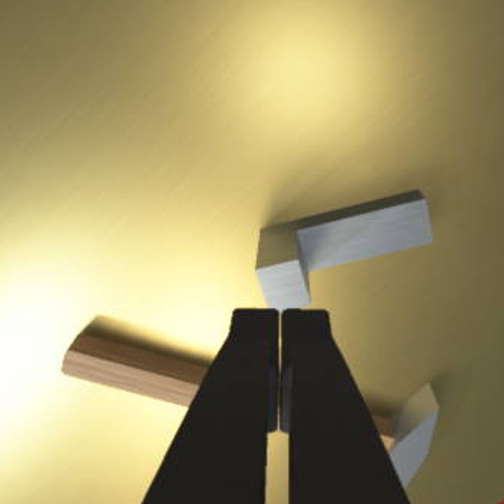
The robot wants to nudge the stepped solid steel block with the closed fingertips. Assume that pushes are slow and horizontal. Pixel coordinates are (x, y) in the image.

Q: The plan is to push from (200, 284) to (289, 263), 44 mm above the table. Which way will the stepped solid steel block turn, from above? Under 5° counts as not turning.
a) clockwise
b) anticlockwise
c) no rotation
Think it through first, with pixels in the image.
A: In the image, it goes mostly right.
The center of mass is at (325, 246). Projected to the push's height, it's at (329, 270).
The push's line passes above the center of mass.
Pushing right, above the center of mass, turns it clockwise.
Answer: a
